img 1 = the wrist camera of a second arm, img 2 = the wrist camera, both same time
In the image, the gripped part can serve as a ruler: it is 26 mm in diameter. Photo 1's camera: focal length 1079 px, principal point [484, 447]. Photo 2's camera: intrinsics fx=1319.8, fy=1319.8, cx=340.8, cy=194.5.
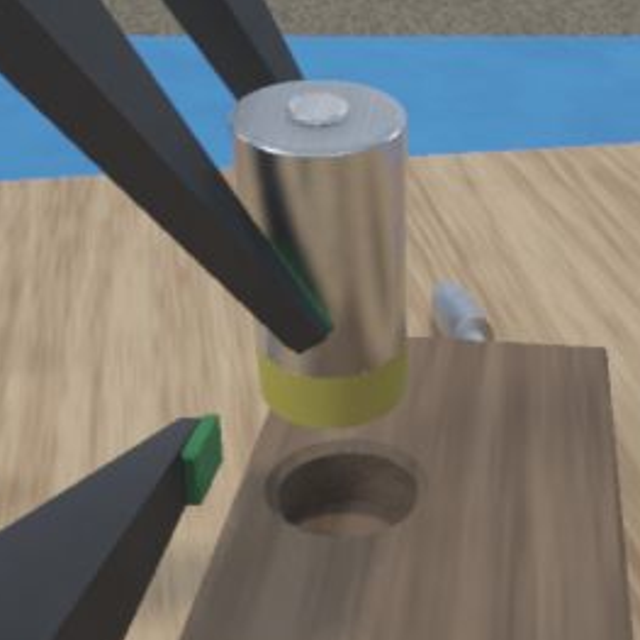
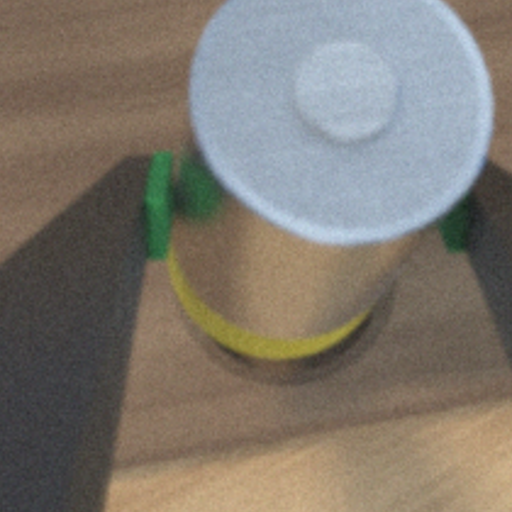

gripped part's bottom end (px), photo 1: [334, 383]
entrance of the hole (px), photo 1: [347, 484]
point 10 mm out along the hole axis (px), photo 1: [345, 440]
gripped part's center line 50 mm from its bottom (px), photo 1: [318, 113]
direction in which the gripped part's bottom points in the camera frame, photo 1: [-0.04, 0.75, 0.66]
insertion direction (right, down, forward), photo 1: [-0.04, 0.82, 0.57]
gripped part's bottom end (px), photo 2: [276, 251]
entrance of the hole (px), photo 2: [285, 273]
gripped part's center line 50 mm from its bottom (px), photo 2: [345, 94]
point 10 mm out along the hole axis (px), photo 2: [286, 256]
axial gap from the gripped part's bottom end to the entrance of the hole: 21.0 mm
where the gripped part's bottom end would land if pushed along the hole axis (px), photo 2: [274, 288]
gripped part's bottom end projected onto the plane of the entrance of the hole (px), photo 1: [339, 478]

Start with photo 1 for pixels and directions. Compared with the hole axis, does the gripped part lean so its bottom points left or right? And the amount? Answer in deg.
0°

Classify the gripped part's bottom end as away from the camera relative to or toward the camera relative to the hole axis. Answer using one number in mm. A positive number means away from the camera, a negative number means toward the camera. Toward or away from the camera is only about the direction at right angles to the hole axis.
2.1

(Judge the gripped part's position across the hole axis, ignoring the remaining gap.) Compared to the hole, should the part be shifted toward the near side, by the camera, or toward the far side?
Toward the near side, 2.1 mm.

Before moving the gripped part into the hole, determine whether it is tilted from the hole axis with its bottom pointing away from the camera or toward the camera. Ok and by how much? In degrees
away, 6°

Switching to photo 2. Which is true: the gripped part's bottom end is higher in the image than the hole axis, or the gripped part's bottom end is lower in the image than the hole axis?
lower

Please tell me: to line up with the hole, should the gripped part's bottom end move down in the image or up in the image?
up
